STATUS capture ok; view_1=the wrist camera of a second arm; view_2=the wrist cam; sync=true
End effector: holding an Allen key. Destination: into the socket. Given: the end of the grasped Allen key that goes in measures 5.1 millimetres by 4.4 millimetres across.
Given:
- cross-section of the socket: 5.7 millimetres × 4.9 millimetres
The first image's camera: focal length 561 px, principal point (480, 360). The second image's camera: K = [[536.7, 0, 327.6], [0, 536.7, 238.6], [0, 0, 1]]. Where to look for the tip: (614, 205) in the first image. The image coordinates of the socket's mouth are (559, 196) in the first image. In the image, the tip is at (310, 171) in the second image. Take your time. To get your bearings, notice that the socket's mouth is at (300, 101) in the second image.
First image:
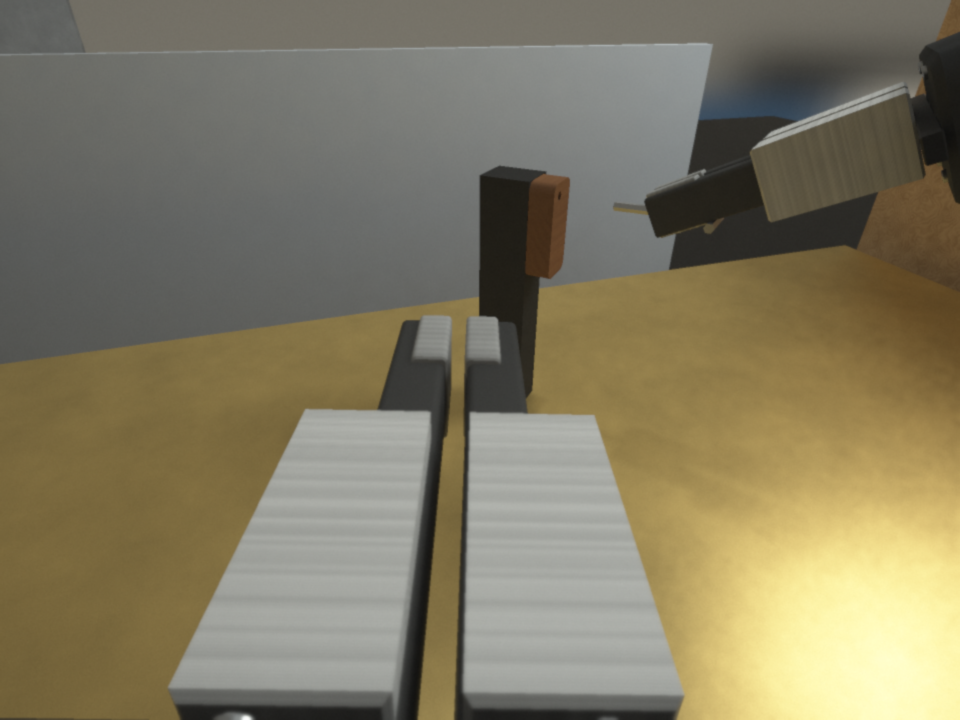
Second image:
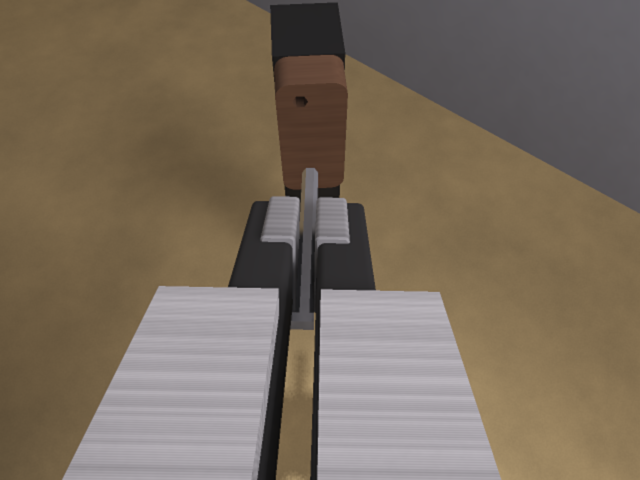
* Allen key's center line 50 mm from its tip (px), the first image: (710, 217)
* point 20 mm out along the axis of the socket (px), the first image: (594, 200)
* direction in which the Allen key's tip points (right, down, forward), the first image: [-0.85, -0.25, 0.47]
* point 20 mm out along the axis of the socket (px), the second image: (303, 143)
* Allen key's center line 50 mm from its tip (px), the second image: (304, 309)
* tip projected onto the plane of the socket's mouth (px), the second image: (304, 105)
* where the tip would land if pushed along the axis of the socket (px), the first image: (560, 198)
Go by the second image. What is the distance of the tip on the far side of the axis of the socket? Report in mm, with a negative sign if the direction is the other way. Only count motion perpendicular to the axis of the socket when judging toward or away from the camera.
1.7
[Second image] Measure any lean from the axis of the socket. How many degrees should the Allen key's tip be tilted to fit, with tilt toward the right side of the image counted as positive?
-5°
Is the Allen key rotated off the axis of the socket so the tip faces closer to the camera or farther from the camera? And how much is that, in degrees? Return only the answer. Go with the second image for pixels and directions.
farther, 3°
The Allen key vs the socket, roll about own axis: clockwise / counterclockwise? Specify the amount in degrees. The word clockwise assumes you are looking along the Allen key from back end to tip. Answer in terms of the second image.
clockwise, 1°
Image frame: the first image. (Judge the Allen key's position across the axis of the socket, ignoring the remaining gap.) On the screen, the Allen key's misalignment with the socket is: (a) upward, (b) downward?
(b) downward
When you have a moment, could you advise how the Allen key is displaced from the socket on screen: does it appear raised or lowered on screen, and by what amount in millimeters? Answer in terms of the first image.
Lowered, 1.1 mm
